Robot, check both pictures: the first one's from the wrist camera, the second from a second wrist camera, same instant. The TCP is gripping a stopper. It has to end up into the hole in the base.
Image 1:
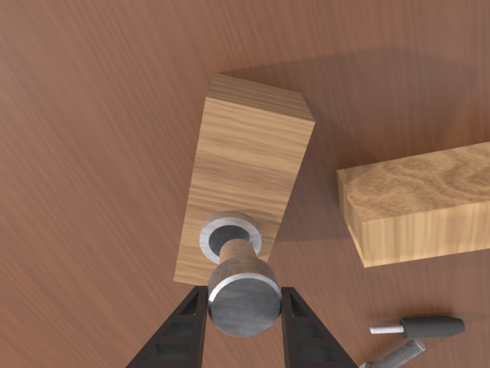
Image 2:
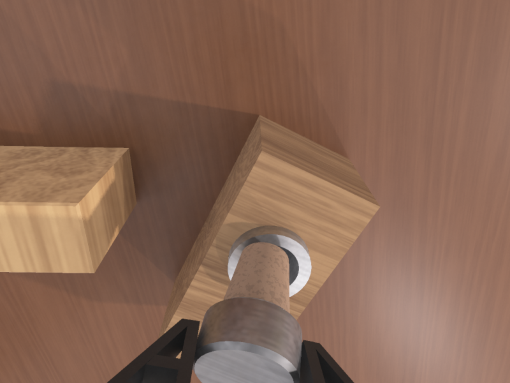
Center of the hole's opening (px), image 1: (230, 242)
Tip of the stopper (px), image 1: (237, 254)
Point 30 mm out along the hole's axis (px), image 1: (225, 310)
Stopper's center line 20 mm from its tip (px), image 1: (242, 286)
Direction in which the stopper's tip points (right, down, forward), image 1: [-0.10, -0.30, 0.95]
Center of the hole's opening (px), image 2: (269, 269)
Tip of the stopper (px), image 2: (264, 259)
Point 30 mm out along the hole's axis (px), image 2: (275, 368)
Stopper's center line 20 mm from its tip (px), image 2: (252, 329)
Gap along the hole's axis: 1.6 mm
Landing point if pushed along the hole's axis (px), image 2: (264, 256)
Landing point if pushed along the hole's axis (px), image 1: (237, 251)
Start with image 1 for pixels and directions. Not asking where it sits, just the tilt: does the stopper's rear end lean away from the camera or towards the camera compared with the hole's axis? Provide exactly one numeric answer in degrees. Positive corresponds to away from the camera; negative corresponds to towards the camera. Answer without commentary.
-12
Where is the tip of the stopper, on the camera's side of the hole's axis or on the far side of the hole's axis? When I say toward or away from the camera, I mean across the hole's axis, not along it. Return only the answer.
Far side
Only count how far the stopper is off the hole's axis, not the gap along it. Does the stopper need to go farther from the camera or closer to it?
Closer to the camera, by 3.8 mm.
